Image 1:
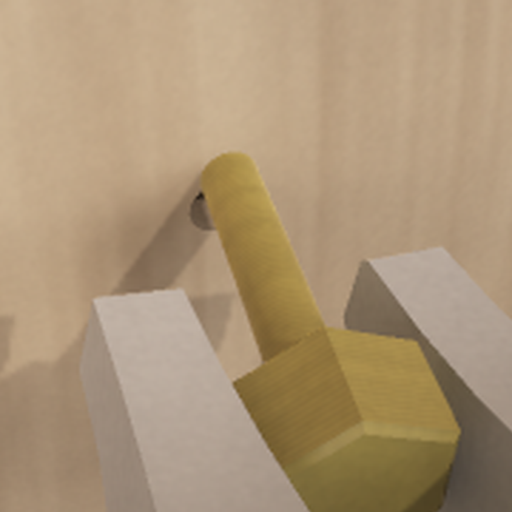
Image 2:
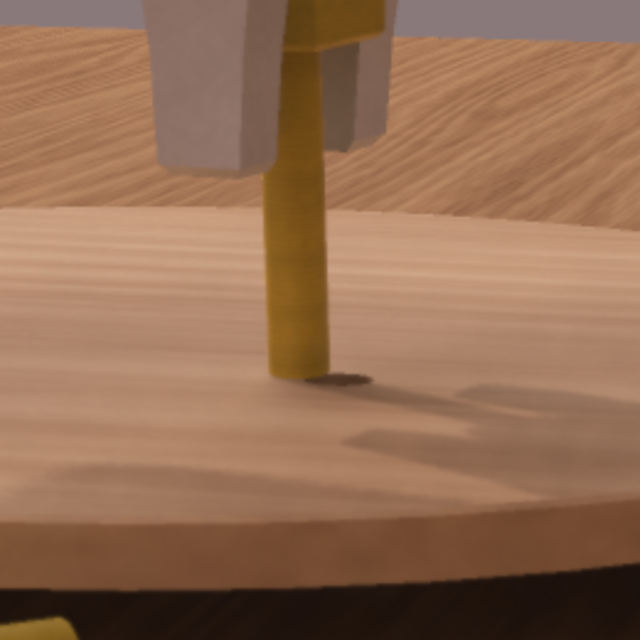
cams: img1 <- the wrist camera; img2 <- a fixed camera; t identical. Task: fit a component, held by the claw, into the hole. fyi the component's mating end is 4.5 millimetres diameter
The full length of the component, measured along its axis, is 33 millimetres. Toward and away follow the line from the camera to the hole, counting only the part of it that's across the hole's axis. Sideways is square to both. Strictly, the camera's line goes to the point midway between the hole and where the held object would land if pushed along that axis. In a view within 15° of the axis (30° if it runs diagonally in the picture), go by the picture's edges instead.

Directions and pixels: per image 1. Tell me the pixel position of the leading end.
(228, 176)
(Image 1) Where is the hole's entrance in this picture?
(220, 205)
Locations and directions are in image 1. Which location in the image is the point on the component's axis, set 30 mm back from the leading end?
(341, 471)
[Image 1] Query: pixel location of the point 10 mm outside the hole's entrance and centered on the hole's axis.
(264, 286)
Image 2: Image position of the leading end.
(299, 370)
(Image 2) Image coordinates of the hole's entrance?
(339, 379)
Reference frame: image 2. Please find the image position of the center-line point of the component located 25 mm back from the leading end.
(288, 22)
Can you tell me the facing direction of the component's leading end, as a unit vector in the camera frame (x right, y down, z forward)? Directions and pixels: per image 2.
[0.04, 0.95, 0.32]
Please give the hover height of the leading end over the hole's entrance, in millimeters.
0 mm
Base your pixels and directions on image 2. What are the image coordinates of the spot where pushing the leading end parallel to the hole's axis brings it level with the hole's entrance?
(299, 376)
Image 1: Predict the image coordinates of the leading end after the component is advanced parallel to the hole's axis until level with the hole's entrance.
(226, 173)
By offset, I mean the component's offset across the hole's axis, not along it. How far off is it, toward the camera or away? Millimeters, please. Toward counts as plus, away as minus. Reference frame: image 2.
-1 mm
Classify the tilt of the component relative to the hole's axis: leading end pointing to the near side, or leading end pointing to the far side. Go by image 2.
Far side
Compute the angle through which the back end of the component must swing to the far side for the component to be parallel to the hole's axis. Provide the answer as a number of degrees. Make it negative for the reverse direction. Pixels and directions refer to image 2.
+5
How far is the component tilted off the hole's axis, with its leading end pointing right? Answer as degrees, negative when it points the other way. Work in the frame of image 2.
+2
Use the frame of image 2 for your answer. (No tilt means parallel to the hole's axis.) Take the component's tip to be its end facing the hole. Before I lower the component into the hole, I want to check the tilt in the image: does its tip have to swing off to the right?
No
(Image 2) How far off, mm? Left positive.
3 mm
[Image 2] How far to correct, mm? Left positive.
-3 mm
